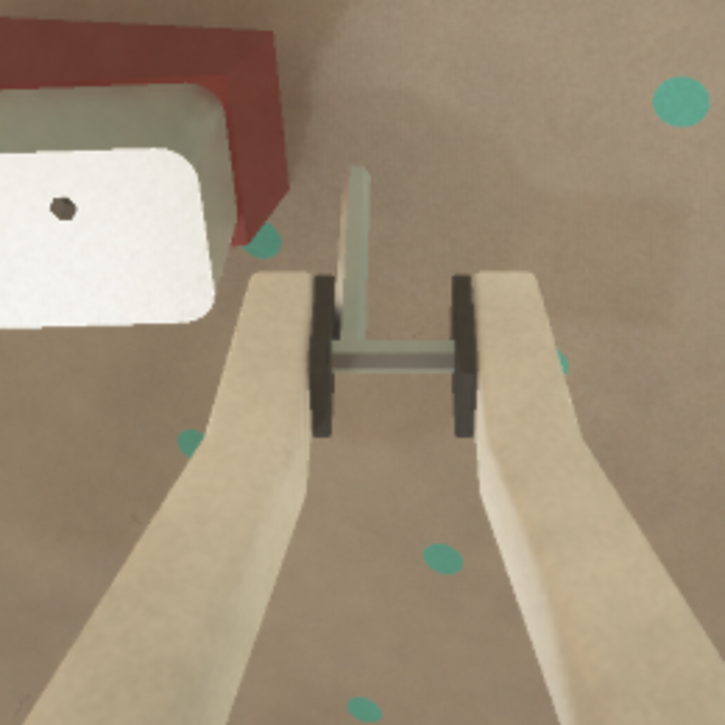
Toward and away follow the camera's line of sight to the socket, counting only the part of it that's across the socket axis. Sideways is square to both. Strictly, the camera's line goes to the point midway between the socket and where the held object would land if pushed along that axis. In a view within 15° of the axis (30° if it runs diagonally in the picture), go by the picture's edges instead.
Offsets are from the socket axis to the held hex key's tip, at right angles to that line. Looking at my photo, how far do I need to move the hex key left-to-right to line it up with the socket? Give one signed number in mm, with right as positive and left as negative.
-35.1 mm
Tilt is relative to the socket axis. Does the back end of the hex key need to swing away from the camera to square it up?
No
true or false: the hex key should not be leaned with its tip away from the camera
false
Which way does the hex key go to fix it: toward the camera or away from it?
Away from the camera, 23.7 mm.
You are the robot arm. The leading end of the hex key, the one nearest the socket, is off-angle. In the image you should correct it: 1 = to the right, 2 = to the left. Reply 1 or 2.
1
